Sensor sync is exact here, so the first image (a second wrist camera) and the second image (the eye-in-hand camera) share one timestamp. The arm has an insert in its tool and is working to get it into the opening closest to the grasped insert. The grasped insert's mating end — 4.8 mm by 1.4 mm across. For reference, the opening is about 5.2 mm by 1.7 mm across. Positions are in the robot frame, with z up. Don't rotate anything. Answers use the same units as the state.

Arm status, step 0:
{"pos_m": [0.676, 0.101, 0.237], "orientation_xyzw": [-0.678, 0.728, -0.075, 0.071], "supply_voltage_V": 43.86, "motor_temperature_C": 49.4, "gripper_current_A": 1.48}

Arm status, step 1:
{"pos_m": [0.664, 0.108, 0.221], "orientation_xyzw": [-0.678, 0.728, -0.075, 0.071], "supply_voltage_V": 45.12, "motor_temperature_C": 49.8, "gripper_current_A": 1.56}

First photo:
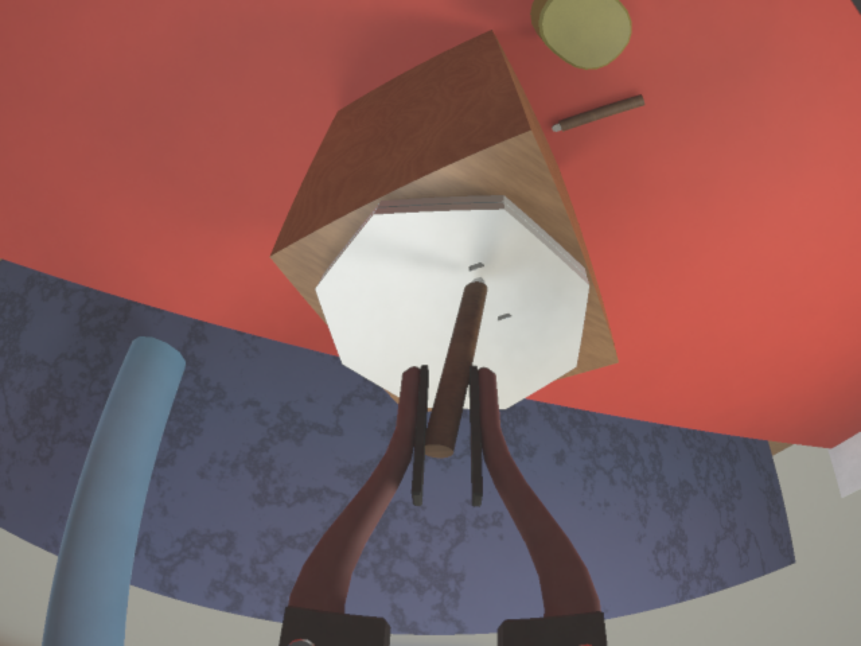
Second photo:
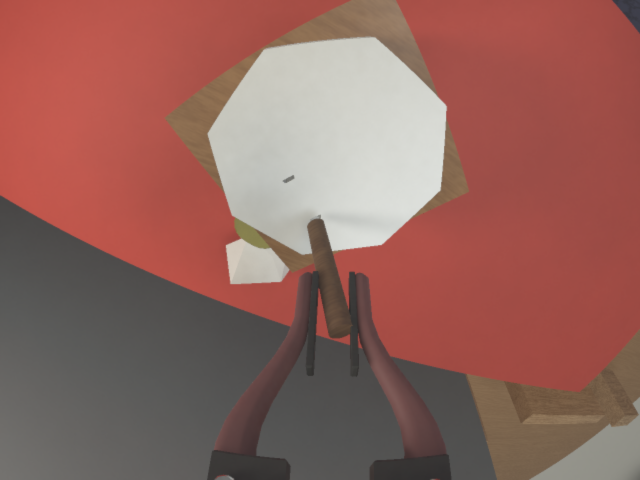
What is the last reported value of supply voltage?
45.12 V
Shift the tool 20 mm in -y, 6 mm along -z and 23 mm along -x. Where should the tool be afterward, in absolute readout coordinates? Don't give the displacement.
[0.641, 0.088, 0.215]
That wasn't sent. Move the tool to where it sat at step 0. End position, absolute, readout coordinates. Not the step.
[0.676, 0.101, 0.237]
